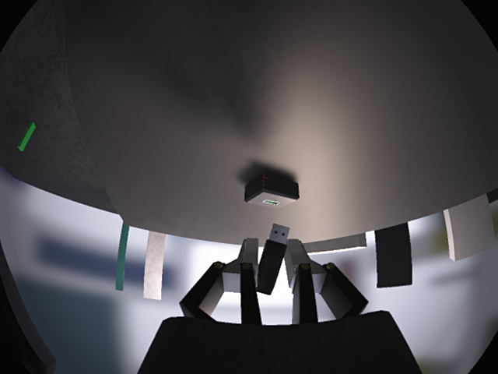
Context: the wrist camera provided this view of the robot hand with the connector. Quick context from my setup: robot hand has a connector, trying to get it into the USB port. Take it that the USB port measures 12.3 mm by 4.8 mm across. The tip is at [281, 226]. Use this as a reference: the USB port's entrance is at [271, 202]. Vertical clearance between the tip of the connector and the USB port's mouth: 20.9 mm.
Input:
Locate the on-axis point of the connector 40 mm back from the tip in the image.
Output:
[264, 281]

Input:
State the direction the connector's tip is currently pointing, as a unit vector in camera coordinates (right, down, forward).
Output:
[0.31, -0.89, 0.35]

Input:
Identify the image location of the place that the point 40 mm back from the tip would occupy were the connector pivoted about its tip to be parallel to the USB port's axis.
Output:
[280, 283]

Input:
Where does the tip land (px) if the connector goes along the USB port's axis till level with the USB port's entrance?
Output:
[280, 197]

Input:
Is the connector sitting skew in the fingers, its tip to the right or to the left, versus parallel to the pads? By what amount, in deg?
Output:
right, 15°

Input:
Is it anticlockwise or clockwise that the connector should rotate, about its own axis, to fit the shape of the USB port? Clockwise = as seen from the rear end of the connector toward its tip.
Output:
clockwise

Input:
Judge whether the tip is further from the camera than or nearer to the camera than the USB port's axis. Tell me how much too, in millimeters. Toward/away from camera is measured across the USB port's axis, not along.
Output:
Hard to tell from this view: probably between 13.0 mm nearer and 2.0 mm nearer. I'd look again from closer, or from another side.

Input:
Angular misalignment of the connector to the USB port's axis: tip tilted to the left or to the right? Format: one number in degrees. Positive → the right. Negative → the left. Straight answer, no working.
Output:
16

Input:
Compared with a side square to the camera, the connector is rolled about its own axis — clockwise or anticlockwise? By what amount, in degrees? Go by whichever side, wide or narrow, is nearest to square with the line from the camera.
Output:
Can't tell exactly from this view: probably between 10° clockwise and 17° anticlockwise. A closer look or another angle would help.
